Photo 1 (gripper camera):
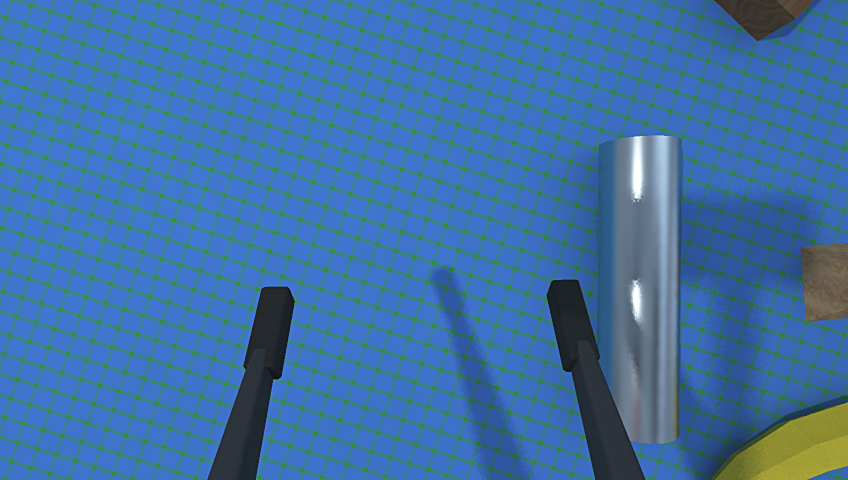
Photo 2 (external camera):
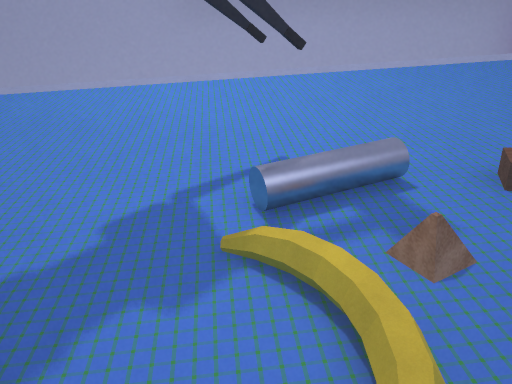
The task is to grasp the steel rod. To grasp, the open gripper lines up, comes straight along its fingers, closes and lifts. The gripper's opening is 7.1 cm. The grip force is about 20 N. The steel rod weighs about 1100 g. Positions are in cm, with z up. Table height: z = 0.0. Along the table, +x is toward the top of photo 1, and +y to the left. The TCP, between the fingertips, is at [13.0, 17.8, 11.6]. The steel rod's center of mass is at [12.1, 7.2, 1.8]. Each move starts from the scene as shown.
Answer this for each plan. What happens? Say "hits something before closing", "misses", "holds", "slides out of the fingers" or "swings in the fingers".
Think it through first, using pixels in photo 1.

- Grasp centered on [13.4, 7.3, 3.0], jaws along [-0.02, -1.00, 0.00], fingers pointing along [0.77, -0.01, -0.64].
Open fingertips: [572, 258] and [724, 261]
Their height above the table: 3.0 cm
Way in: clear.
The fingers overlap it by 1.4 cm from their tips.
They meet a corner or a slope.
That's too steep for friction to hold.
Answer: slides out of the fingers

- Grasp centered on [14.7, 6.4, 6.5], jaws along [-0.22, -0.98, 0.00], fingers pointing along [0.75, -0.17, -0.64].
Open fingertips: [626, 212] and [803, 252]
Their height above the table: 6.5 cm
Way in: clear.
Between the pads: nothing. They close 3.5 cm to the side of it.
Answer: misses
